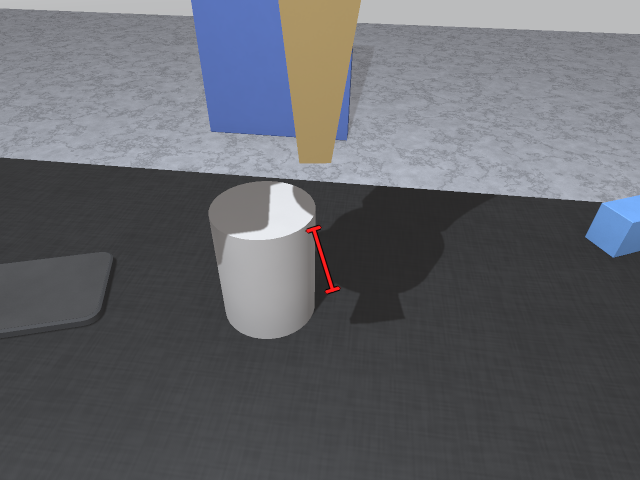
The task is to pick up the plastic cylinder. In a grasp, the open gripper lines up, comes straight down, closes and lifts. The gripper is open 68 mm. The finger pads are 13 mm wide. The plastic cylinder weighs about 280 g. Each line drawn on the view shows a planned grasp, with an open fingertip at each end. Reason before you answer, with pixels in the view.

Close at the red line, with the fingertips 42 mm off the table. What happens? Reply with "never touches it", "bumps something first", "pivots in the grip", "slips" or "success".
Open fingertips: (313, 229) and (332, 290)
Way in: clear.
The fingers overlap it by 45 mm from their tips.
They meet a corner or a slope.
That's too steep for friction to hold.
Answer: slips
